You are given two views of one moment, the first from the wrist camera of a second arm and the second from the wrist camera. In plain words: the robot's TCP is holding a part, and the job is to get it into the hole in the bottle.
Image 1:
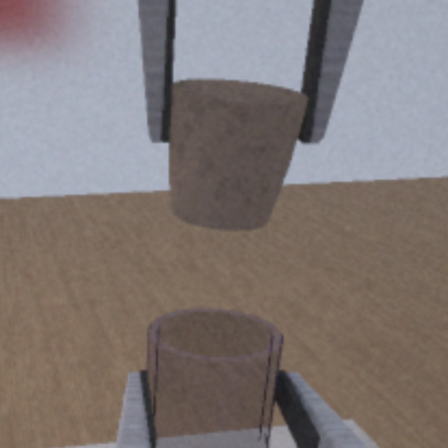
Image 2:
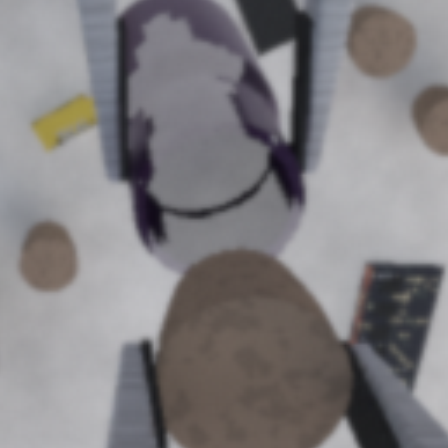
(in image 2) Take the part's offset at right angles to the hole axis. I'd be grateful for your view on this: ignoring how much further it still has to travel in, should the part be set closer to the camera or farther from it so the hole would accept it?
closer
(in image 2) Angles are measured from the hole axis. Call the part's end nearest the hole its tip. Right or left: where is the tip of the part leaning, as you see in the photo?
right
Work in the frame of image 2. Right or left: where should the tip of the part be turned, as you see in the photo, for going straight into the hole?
left
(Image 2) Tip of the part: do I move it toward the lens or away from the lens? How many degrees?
Toward the lens, 6°
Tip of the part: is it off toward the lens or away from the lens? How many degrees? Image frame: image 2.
Away from the lens, 6°
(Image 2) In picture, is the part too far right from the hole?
No
